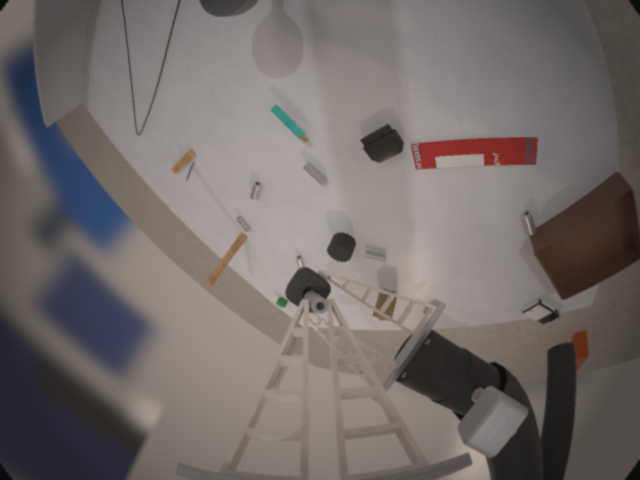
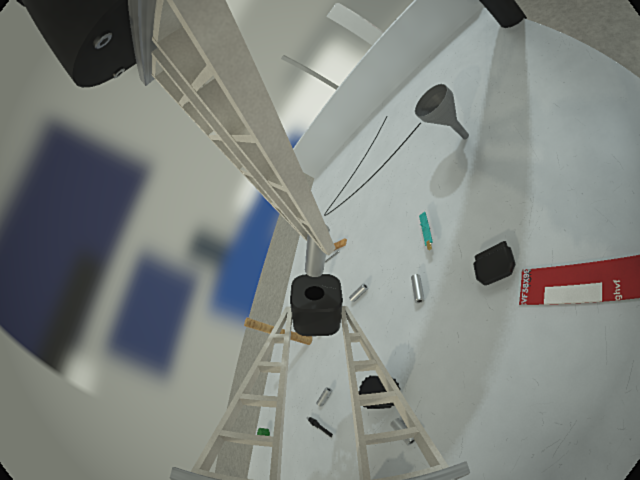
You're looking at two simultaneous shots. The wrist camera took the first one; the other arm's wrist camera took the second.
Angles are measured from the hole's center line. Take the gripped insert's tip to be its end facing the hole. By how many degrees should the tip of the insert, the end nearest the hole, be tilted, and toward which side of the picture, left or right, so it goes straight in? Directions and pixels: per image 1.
9° to the right
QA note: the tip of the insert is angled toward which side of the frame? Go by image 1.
Left
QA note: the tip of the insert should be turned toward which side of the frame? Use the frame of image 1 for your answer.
Right
